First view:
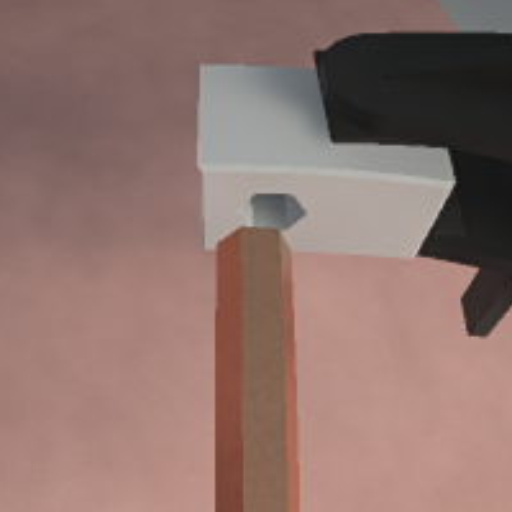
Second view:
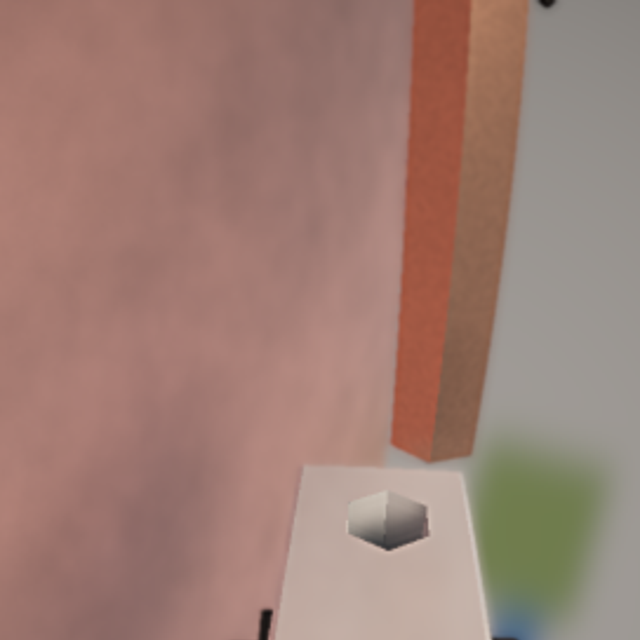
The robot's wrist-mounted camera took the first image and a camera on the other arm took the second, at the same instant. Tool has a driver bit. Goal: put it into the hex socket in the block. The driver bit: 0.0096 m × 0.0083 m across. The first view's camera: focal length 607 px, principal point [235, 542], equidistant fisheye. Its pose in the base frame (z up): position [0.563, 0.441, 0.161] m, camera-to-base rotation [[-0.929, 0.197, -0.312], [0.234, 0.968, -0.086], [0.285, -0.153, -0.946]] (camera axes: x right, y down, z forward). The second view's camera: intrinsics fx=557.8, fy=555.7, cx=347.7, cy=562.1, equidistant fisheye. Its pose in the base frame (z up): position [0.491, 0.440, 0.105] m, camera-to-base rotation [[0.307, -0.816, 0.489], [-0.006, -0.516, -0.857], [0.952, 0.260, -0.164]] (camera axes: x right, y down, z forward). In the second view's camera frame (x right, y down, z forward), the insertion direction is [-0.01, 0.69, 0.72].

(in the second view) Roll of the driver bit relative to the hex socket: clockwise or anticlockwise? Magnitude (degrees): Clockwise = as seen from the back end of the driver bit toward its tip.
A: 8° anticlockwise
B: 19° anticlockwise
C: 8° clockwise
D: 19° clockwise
C
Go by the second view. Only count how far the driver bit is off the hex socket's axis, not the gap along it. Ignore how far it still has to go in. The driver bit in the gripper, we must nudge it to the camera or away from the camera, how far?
To the camera, 3 mm.
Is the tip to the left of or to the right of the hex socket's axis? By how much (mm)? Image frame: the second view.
4 mm right
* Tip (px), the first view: [254, 242]
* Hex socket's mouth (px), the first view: [271, 212]
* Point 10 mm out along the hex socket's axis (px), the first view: [274, 270]
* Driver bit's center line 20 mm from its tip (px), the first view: [256, 385]
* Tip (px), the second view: [431, 442]
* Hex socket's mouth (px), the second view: [388, 518]
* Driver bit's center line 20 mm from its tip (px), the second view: [453, 251]
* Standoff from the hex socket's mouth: 8 mm
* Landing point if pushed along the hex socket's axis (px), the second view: [423, 503]
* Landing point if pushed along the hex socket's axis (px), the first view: [252, 194]
